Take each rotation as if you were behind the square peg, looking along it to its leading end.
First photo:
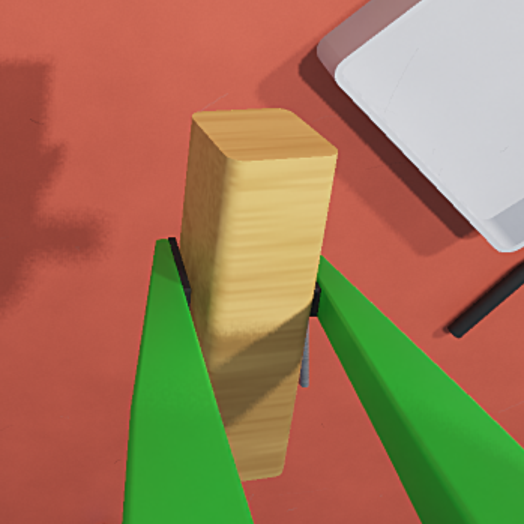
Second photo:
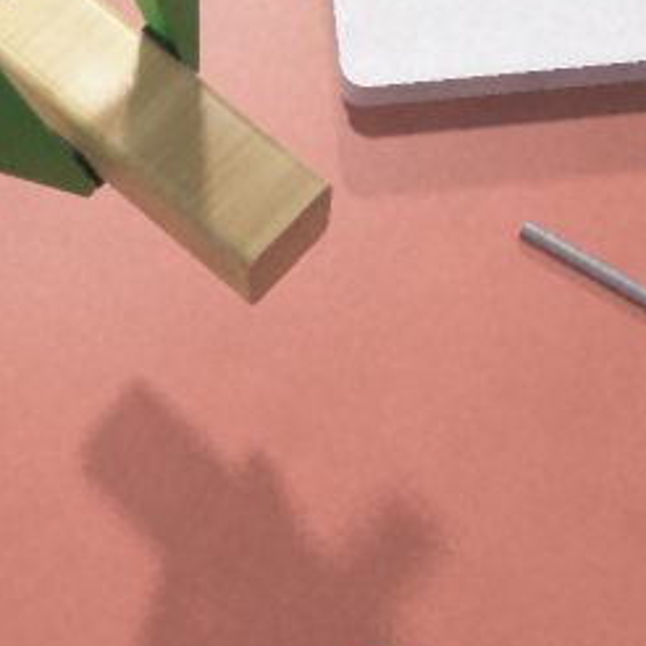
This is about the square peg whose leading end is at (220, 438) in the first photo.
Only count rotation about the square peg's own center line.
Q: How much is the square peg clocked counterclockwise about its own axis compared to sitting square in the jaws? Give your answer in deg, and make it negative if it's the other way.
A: 10
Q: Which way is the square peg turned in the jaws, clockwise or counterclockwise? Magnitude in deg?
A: counterclockwise, 10 degrees
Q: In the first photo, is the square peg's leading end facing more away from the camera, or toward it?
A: away
